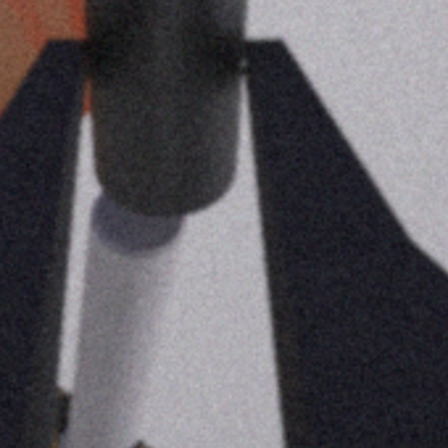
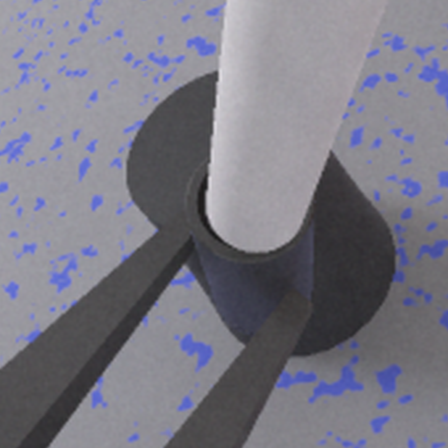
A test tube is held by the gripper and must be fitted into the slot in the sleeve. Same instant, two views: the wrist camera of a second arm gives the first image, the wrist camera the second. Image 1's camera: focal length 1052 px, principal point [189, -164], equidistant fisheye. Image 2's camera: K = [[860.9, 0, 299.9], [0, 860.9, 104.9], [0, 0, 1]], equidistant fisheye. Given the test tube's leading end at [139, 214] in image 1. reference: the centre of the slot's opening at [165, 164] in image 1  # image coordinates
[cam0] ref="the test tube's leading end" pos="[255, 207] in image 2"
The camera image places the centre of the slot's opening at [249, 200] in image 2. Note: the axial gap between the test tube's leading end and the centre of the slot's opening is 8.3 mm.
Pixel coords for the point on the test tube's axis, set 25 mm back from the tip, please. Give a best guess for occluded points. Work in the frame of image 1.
[125, 297]
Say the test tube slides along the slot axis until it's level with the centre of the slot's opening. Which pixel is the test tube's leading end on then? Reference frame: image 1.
[138, 179]
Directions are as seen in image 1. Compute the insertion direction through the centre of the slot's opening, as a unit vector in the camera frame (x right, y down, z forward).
[0.01, -0.87, -0.50]
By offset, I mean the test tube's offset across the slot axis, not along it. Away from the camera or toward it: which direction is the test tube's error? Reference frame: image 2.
Toward the camera.
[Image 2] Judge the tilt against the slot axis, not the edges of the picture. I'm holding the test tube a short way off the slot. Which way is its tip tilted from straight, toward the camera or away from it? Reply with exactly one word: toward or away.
away
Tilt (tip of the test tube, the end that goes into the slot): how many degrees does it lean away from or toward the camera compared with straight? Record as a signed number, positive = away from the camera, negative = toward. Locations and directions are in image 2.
2°
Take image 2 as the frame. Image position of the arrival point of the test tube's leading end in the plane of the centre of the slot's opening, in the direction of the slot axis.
[257, 227]
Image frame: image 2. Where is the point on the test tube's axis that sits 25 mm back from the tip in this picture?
[272, 134]
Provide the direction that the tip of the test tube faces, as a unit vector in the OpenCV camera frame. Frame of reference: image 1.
[0.13, -0.82, -0.56]
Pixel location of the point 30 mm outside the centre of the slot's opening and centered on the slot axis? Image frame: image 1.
[165, 282]
